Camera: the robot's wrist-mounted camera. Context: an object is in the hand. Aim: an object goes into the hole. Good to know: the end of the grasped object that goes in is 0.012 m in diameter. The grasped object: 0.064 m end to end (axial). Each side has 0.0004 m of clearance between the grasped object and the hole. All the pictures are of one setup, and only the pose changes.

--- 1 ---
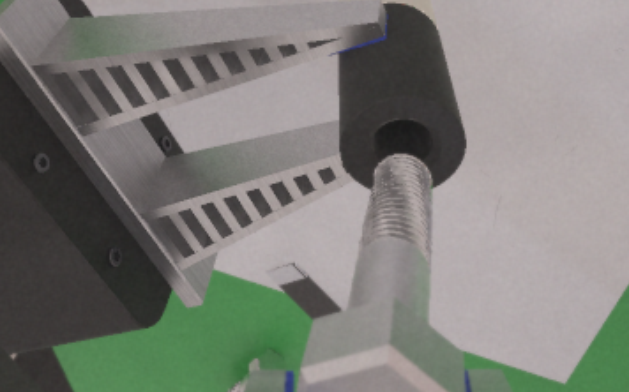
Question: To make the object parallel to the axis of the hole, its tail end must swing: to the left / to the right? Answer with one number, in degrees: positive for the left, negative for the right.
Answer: -6
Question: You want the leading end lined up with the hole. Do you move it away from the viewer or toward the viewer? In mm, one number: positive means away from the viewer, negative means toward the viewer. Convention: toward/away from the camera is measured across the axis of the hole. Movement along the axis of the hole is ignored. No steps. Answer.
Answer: -1.5
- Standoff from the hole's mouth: 7.5 mm

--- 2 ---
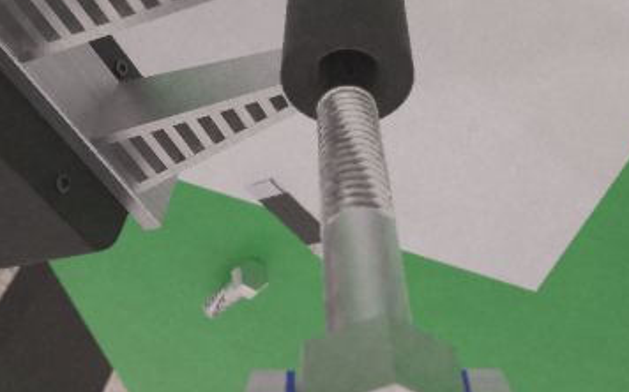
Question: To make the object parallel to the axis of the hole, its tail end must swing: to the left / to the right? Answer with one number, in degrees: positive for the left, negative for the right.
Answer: +3
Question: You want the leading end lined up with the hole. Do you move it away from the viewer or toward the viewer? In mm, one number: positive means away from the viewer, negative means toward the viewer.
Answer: -3.2
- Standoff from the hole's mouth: 5.0 mm

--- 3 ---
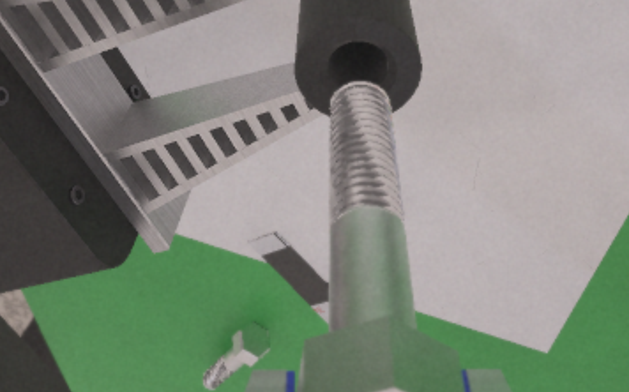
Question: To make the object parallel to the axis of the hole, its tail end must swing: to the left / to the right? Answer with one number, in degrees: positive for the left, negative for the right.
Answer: 0
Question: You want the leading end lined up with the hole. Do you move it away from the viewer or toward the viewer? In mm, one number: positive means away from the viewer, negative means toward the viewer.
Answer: 0.0
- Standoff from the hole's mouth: 11.1 mm

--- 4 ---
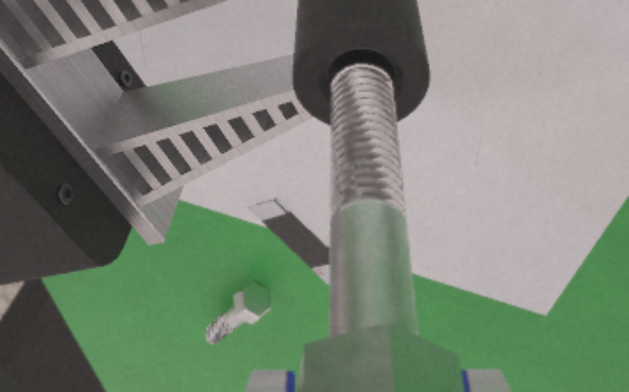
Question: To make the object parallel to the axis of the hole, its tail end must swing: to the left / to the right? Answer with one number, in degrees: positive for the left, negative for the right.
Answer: 0
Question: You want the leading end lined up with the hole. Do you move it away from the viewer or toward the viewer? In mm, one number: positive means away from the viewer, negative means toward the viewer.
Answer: -0.1
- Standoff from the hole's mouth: 1.4 mm

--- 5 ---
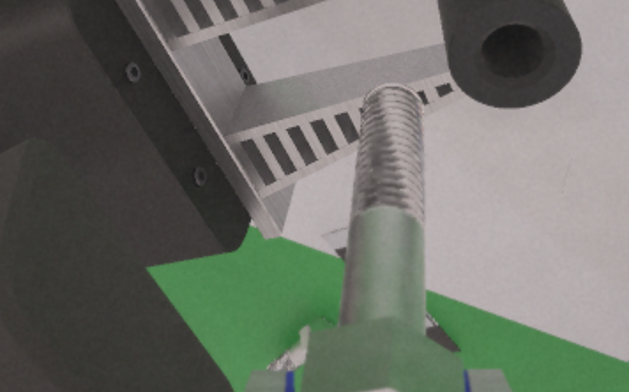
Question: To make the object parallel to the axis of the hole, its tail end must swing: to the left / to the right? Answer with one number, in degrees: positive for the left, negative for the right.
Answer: -3
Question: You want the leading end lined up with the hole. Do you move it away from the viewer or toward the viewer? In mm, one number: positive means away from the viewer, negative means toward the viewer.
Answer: -0.8
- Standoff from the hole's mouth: 9.3 mm

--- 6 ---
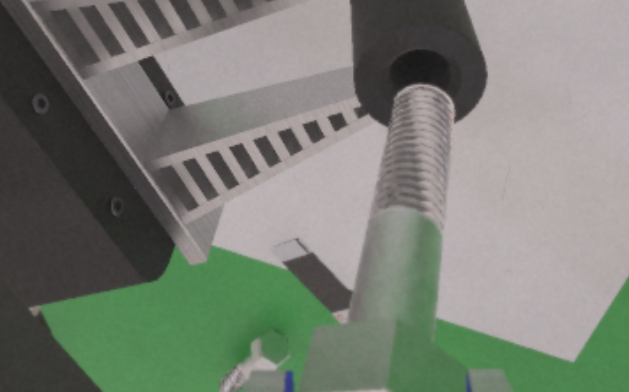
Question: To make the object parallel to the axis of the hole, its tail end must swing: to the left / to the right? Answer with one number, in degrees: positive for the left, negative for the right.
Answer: -12
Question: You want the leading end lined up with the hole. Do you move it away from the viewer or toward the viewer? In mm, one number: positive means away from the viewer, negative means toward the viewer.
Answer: -1.7
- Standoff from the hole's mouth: 6.2 mm

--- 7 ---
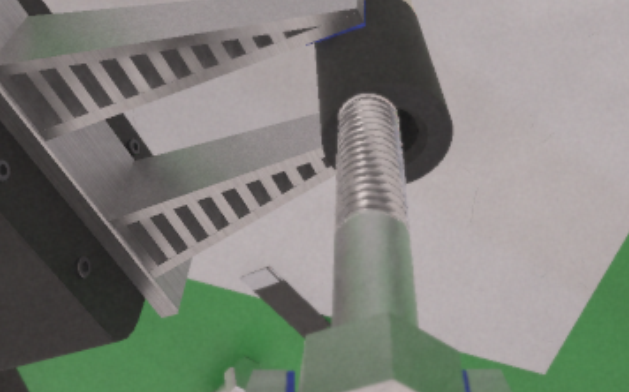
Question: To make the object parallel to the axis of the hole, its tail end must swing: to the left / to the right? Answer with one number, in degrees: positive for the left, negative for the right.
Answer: -5
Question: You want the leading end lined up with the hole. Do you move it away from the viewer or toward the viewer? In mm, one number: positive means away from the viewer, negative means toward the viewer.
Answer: +6.6
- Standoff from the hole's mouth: 0.7 mm
